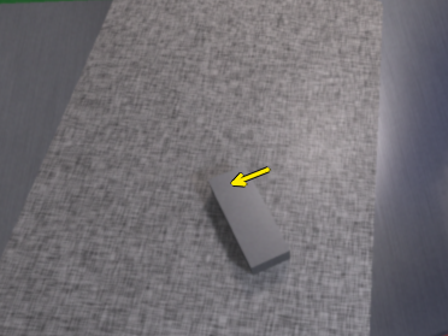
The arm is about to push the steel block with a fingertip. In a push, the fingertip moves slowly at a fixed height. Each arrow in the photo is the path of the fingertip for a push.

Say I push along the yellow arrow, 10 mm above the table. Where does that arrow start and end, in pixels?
From (267, 169) to (233, 183)

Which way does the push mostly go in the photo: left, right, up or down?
left

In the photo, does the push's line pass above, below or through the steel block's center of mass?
Above it

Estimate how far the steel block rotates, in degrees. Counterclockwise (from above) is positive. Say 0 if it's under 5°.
27
